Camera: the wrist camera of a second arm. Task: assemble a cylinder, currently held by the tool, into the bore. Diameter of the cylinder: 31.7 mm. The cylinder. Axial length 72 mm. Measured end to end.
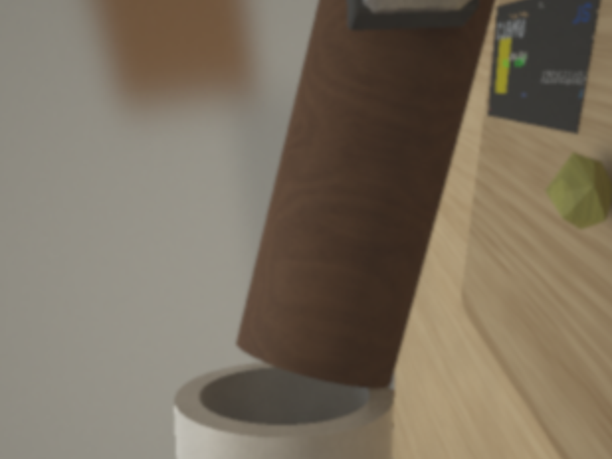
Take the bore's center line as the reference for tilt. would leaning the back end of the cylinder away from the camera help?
no
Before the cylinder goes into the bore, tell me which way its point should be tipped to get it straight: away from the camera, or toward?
Away
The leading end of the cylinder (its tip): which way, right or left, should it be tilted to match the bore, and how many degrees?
Right, 14°
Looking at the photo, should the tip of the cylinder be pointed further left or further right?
It should be pointed further right.
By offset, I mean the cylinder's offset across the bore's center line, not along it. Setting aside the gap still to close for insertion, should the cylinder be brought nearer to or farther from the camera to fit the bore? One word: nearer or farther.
nearer
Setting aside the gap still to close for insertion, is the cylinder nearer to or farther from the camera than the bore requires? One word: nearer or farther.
farther
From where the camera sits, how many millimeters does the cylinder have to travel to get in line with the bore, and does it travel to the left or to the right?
5.7 mm, to the left
